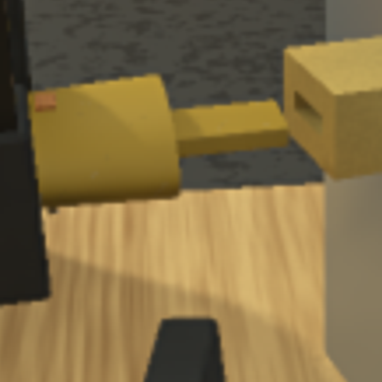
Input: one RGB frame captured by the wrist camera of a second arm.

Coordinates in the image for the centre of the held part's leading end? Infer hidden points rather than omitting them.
(282, 122)
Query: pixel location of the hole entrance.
(307, 112)
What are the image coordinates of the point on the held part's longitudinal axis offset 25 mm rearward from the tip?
(73, 144)
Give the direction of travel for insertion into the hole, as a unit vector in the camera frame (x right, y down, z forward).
[0.89, -0.18, 0.41]
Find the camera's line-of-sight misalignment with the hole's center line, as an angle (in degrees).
70.5 degrees
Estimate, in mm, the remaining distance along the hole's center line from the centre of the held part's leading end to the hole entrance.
4 mm
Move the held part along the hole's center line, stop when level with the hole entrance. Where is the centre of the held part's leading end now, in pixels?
(314, 117)
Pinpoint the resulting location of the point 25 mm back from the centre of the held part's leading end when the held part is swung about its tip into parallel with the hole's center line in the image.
(77, 154)
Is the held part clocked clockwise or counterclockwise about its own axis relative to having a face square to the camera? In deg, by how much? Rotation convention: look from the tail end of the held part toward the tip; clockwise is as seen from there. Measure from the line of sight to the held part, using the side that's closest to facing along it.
Clockwise, 24.3 degrees
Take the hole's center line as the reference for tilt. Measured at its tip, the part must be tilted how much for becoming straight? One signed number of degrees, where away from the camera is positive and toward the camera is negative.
+7.5°
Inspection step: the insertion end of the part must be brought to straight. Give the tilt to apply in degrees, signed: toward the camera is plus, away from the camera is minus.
-7.5°
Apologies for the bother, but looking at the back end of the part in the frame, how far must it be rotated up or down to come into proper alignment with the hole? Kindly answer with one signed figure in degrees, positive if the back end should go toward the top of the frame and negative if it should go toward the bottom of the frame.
-2.9°
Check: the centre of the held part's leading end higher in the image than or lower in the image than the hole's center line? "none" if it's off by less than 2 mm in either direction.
none
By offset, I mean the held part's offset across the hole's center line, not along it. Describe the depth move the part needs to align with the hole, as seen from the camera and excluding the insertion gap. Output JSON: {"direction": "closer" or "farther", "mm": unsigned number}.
{"direction": "farther", "mm": 2}
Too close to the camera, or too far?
Too close.
